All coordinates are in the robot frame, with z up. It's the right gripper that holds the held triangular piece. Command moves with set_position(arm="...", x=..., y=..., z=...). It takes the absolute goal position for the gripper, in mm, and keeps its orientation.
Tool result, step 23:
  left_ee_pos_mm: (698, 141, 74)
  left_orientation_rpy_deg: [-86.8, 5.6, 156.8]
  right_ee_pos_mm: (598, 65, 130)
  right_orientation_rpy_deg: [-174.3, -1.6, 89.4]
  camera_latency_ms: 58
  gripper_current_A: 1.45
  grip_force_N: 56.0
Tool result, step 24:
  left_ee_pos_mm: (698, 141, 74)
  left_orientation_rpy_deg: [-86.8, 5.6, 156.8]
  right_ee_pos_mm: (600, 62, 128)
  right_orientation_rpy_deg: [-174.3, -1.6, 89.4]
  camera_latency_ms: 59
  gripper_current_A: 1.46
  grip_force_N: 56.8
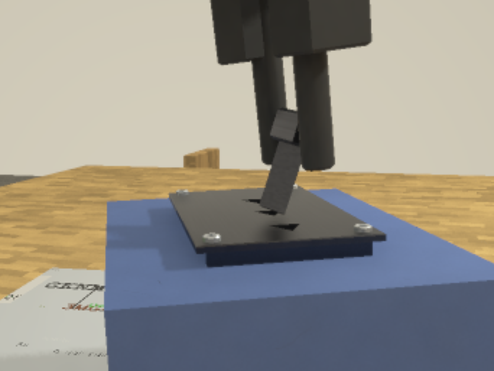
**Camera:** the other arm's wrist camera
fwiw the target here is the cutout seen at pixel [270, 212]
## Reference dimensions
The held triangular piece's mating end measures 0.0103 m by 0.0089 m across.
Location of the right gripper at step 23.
(598, 65, 130)

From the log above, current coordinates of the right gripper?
(600, 62, 128)
